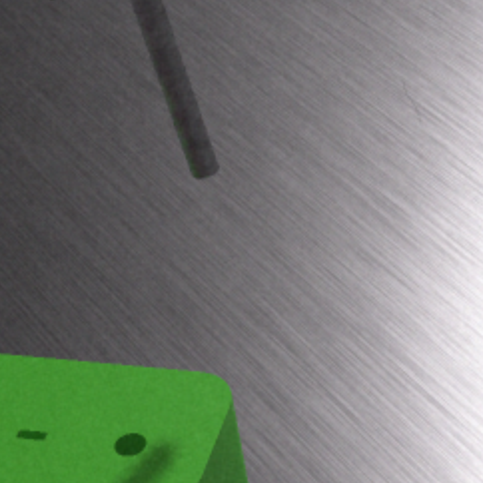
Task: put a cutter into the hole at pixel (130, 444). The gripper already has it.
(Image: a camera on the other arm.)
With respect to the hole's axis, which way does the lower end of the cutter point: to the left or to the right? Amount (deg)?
Right, 8°

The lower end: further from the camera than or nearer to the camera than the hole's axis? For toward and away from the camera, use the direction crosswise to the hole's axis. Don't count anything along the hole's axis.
Further

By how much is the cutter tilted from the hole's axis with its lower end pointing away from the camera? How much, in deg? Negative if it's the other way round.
-18
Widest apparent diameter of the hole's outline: 33 px
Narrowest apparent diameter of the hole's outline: 22 px
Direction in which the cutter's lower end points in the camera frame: [0.26, 0.89, 0.38]
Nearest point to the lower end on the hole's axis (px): [97, 306]
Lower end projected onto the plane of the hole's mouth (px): [230, 309]
